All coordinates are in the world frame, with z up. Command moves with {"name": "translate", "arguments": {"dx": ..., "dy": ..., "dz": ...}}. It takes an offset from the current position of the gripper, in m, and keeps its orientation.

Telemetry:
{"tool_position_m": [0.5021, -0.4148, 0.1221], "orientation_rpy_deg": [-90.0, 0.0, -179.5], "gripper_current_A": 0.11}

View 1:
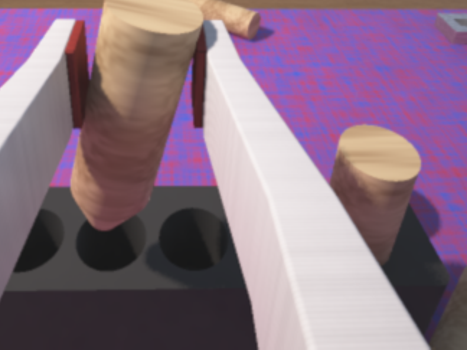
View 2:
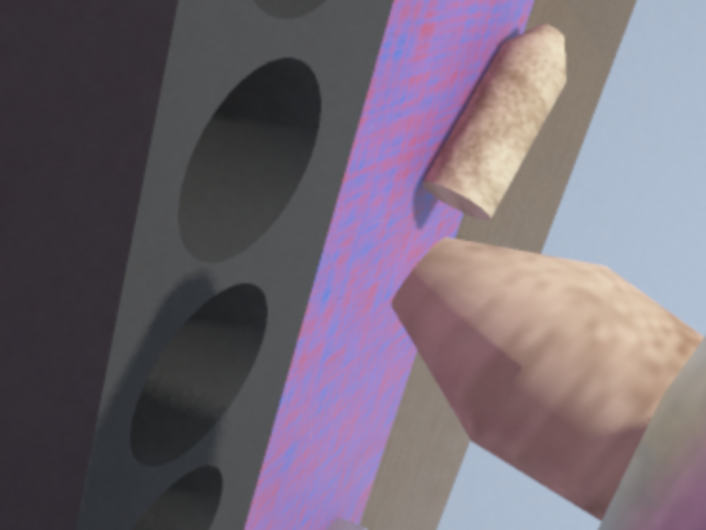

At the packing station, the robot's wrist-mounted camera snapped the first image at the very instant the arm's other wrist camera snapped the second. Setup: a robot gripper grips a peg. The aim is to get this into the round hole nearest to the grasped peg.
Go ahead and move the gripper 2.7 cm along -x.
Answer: {"name": "translate", "arguments": {"dx": -0.0270, "dy": 0.0000, "dz": 0.0000}}
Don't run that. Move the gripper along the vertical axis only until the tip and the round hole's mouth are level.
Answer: {"name": "translate", "arguments": {"dx": 0.0000, "dy": 0.0000, "dz": -0.0198}}
